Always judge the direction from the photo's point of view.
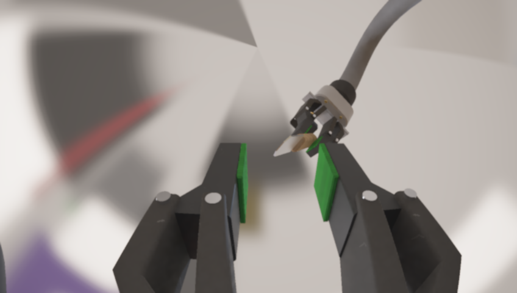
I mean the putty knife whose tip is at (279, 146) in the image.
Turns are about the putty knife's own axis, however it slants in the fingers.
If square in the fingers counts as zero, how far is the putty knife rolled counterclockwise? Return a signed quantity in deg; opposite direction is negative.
6
